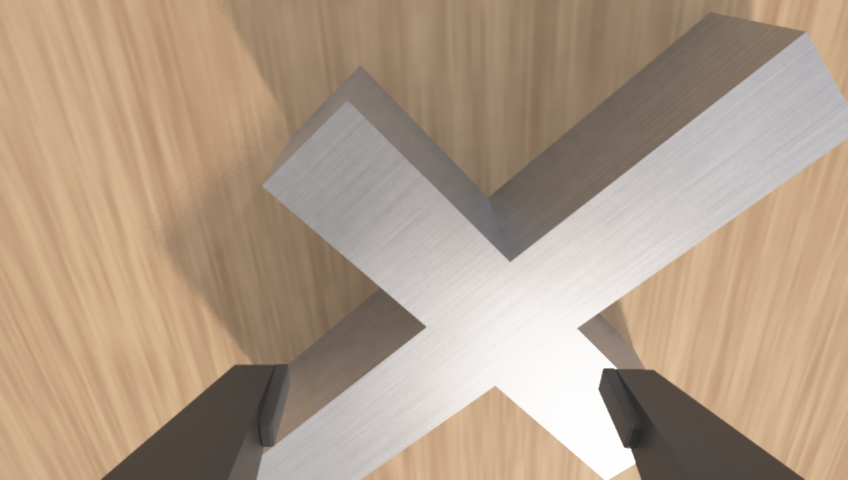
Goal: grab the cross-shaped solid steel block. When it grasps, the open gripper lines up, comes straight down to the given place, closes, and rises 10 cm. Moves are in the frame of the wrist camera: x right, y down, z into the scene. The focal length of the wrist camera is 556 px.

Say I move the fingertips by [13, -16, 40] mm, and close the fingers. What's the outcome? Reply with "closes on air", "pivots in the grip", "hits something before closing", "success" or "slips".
success

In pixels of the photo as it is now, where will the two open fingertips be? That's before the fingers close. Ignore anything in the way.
[376, 274] and [600, 279]

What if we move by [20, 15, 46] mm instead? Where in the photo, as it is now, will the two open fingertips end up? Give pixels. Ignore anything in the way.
[405, 389] and [620, 391]

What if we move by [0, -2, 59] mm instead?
[338, 318] and [536, 321]

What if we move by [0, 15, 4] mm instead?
[294, 448] and [593, 449]

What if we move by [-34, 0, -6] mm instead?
[89, 381] and [422, 385]

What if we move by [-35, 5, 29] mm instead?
[171, 367] and [418, 370]

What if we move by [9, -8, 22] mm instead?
[355, 313] and [609, 317]
